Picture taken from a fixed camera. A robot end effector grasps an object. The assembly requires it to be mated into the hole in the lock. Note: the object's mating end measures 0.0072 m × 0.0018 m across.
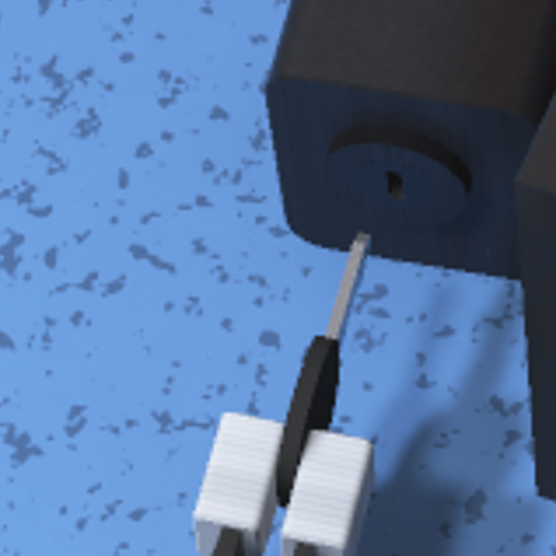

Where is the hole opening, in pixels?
[395, 185]
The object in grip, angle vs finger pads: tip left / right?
Right
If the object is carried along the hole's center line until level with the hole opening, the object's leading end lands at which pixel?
[382, 174]
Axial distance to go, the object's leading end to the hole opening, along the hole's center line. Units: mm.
11.3 mm
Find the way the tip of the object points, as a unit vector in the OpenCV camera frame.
[0.26, -0.86, 0.43]
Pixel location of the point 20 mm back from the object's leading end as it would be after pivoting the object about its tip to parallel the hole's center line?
[334, 350]
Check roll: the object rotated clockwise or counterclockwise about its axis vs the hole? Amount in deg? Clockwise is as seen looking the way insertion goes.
Unclear from this view: somewhere between 32° clockwise and 2° counterclockwise. I'd look again from closer, or from another side.
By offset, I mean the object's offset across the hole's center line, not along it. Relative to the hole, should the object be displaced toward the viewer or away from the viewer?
Away from the viewer
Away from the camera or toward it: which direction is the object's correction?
Away from the camera.
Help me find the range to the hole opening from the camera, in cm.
63.9 cm
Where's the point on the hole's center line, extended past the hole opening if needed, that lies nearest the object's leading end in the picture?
[378, 247]
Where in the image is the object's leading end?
[365, 237]
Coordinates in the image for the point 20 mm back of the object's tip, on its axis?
[330, 352]
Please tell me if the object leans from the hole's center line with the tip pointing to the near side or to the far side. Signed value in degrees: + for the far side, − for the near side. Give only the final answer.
-2
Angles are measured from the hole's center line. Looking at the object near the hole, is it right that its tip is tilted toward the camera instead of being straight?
Yes
